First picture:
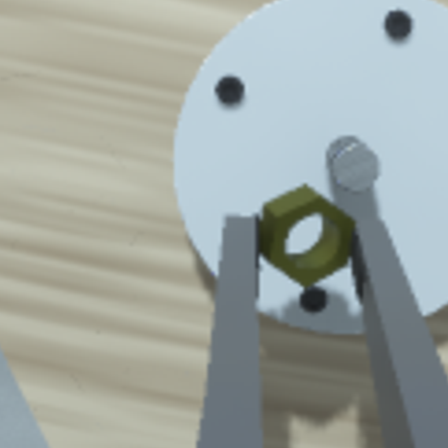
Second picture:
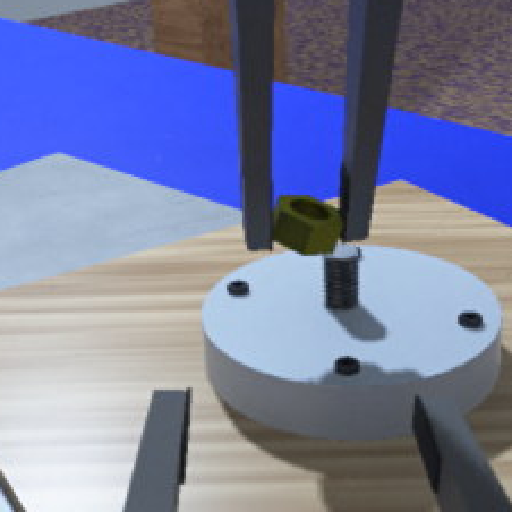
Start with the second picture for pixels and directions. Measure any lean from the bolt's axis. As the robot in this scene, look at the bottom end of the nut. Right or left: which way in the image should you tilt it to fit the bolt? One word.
right
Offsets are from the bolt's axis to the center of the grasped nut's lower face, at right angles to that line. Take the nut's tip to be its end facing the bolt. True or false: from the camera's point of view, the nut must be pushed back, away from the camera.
True
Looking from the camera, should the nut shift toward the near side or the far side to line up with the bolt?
Far side
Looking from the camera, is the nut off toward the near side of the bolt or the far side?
Near side
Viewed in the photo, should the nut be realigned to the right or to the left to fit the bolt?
Right
